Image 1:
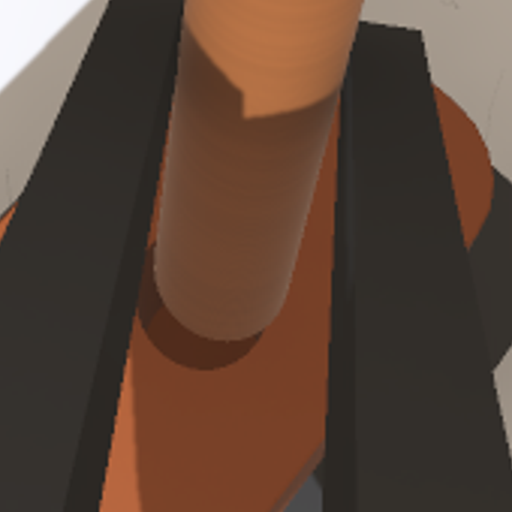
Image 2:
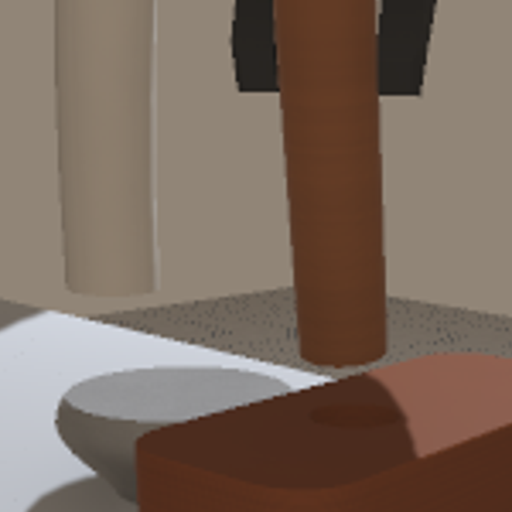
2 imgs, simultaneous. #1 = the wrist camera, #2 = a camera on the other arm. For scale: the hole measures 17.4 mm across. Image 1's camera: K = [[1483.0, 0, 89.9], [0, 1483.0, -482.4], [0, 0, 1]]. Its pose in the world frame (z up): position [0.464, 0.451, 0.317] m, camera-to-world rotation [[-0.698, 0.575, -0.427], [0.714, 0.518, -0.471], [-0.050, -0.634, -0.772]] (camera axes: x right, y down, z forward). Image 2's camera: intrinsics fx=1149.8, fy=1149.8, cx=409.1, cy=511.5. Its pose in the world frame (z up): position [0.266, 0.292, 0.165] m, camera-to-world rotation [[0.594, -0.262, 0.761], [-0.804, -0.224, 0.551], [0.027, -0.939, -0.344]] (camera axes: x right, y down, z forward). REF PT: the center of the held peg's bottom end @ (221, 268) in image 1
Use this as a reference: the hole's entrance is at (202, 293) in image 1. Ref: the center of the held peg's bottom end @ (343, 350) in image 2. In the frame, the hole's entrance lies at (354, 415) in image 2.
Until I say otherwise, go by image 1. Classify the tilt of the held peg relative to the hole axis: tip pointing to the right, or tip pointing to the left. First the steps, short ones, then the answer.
Tip at (221, 268)
50 mm back along its center line: (262, 53)
If it were straight, that would be at (231, 141)
The difference has a component of 37.1 px to the right
At about 10.31 px/mm, that's 37.1 / 10.31 = 3.6 mm
Its top leans asin(3.6 / 50) = 4° that way, so its tip points to the left
So: left

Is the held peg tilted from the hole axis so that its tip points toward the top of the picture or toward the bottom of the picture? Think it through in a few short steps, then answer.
Tip at (221, 268)
50 mm back along its center line: (262, 53)
If it were straight, that would be at (231, 141)
The difference has a component of 90.0 px toward the top of the picture
At about 10.51 px/mm, that's 90.0 / 10.51 = 8.6 mm
Its top leans asin(8.6 / 50) = 10° that way, so its tip points toward the bottom of the picture
So: down

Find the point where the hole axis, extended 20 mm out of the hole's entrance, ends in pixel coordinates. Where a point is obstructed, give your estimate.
(203, 253)

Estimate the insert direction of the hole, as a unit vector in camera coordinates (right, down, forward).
[0.05, 0.63, 0.77]

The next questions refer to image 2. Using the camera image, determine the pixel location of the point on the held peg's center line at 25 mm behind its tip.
(336, 215)

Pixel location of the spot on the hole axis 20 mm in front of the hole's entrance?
(355, 309)

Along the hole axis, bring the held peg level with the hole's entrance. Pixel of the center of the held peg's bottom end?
(343, 415)

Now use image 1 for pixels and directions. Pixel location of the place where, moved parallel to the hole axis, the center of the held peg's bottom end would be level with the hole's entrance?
(219, 292)
